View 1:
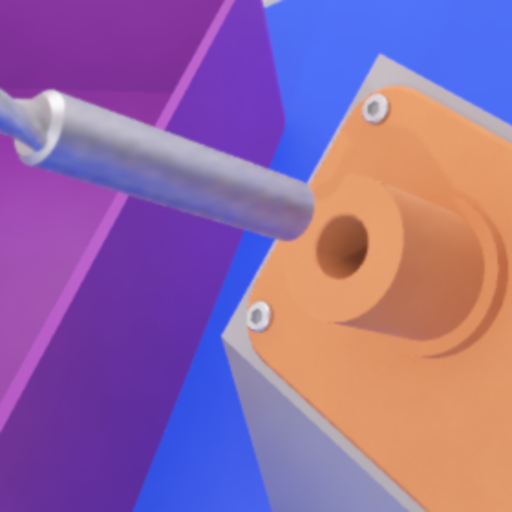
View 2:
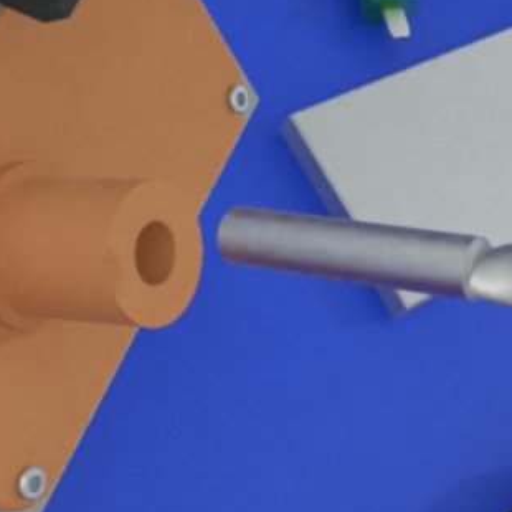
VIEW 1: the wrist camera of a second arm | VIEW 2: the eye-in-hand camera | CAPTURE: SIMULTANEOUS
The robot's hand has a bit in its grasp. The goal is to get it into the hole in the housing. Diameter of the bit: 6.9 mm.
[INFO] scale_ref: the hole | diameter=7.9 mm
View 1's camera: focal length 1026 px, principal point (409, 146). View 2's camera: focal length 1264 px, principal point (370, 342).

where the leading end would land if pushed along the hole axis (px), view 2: (151, 230)
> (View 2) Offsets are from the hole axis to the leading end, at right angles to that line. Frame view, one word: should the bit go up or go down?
down
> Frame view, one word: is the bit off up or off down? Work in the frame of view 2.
up
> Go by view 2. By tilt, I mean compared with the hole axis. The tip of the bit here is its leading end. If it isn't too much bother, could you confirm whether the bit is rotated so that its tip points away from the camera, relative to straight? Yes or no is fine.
Yes
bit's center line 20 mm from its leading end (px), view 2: (377, 254)
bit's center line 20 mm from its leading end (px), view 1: (152, 164)
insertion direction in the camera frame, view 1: [0.55, 0.26, 0.79]
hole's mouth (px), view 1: (340, 246)
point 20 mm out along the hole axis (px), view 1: (226, 211)
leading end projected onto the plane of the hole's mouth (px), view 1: (359, 233)
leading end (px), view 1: (296, 212)
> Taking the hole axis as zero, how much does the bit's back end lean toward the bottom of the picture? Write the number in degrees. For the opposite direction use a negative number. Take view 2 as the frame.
4
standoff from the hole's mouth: 11.9 mm
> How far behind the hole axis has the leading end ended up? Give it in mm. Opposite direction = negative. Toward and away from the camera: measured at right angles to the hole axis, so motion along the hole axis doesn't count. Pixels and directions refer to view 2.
-1.2
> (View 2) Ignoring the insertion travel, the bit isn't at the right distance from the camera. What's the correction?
Move it farther from the camera.
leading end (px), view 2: (231, 234)
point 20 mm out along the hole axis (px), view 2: (294, 261)
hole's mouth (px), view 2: (157, 253)
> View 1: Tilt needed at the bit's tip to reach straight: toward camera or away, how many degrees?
Away, 5°
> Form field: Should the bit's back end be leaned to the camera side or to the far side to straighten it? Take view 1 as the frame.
The back end should be leaned 5° to the camera side.
